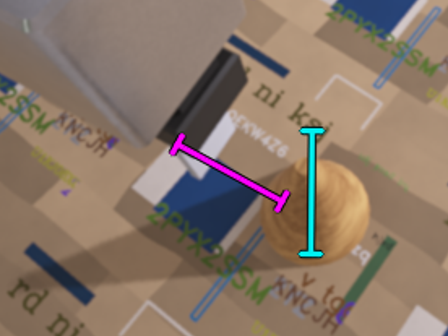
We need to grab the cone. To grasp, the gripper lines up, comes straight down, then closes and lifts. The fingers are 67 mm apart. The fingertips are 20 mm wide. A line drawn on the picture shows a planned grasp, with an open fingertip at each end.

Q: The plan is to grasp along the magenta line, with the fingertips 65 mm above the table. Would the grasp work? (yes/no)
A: no
